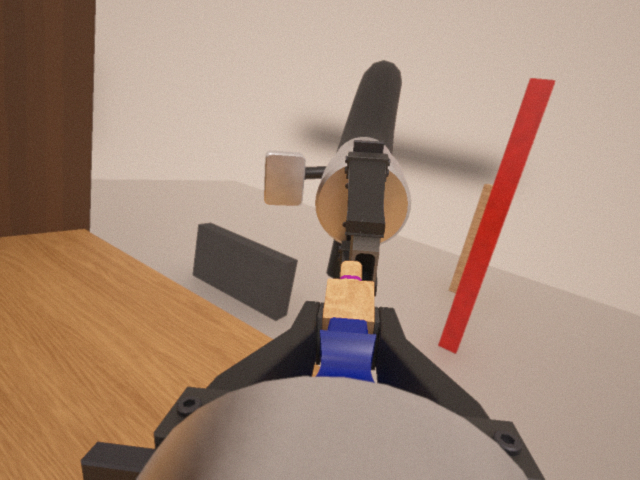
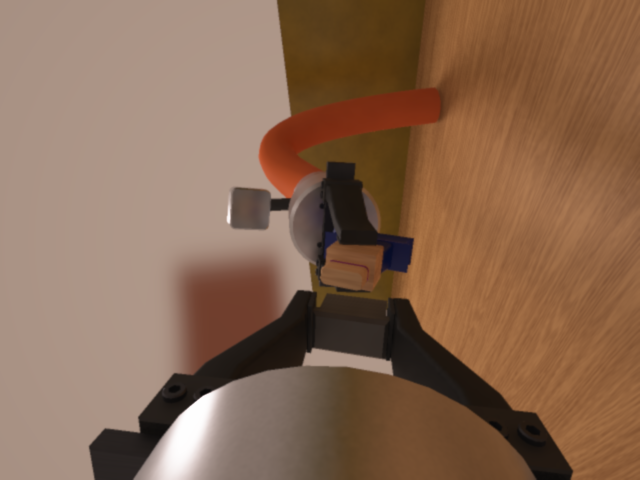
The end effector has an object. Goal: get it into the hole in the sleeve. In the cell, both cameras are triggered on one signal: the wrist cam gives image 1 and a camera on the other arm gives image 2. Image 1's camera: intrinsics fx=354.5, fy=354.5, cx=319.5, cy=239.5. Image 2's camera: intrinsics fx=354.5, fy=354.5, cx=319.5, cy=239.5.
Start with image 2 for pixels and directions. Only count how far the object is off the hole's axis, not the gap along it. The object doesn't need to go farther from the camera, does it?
Yes, it does.
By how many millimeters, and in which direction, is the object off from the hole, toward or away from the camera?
4.5 mm toward the camera
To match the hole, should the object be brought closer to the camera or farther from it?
Farther
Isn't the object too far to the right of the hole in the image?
No
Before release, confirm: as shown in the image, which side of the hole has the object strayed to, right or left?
Left
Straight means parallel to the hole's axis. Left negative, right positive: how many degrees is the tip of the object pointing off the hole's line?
-8°
